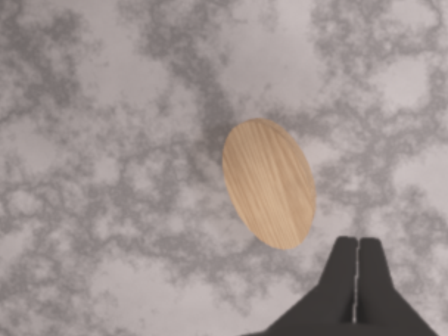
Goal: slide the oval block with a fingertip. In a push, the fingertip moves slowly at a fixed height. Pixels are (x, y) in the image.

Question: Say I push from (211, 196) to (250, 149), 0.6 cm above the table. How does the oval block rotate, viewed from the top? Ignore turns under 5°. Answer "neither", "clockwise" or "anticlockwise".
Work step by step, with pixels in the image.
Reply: In the image, it goes mostly up.
The center of mass is at (271, 182).
The push's line passes left of the center of mass.
Pushing up, left of the center of mass, turns it clockwise.
Answer: clockwise
